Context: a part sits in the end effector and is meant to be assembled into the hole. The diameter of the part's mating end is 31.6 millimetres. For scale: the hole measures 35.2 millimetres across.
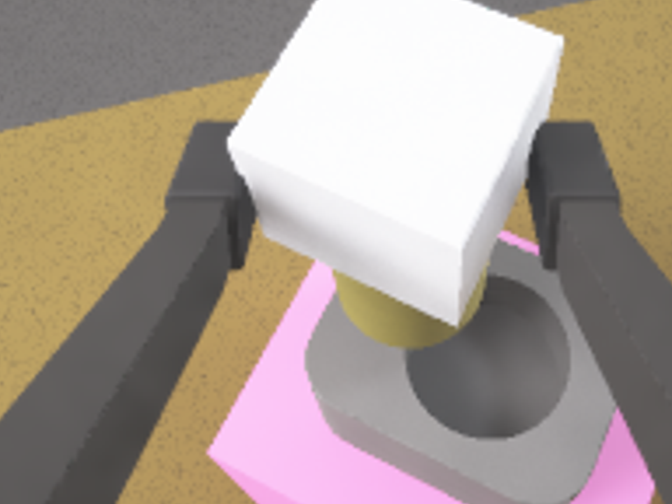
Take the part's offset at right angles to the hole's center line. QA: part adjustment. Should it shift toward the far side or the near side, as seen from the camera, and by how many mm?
Near side, 12.5 mm

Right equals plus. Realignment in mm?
17.4 mm

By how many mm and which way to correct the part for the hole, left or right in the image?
17.4 mm right

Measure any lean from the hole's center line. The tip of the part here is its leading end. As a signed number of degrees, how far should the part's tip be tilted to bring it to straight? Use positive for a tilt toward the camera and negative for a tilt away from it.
+1.5°
